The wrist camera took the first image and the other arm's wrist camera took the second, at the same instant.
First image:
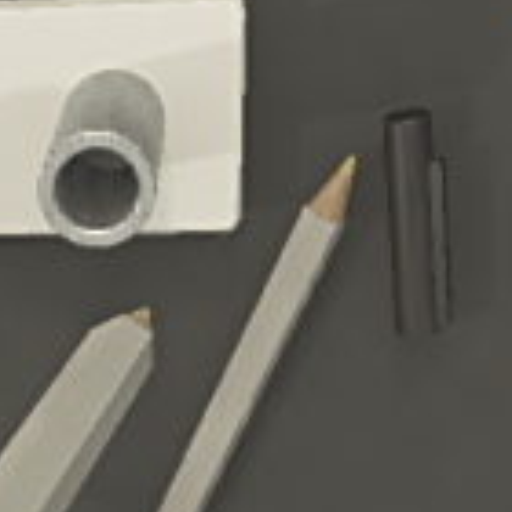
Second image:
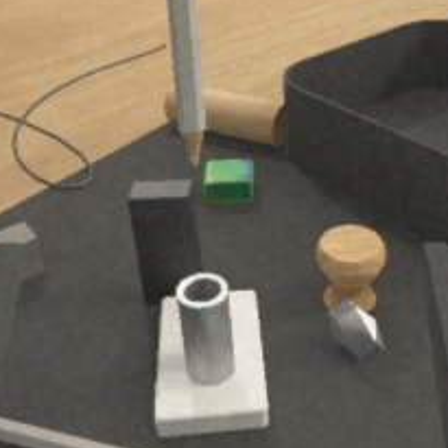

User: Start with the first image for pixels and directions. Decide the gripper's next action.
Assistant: Tilt the held pencil's tail end 11° to the right, pivoting on its leading end. Shift the held pencil 11.1 mm to the left and 5.8 mm further from the camera. Then guide it straight in.
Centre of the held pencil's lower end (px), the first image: (146, 311)
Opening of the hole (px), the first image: (96, 190)
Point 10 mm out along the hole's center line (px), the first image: (92, 209)
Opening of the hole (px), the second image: (202, 289)
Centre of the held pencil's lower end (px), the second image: (195, 165)
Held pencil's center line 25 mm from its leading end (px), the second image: (189, 95)
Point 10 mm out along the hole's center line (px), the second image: (199, 270)
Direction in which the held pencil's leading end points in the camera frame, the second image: [0.04, 0.94, 0.34]
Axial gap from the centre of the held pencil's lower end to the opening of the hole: 65.3 mm
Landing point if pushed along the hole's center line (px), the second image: (211, 308)
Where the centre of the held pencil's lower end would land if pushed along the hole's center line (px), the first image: (163, 170)
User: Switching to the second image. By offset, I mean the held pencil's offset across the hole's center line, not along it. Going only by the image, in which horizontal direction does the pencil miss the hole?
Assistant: Rightward
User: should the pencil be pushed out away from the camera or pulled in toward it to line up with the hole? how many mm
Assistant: pushed out away from the camera, 12.2 mm
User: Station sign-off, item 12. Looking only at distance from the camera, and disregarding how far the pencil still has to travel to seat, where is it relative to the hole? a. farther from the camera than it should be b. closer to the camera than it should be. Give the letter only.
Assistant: b
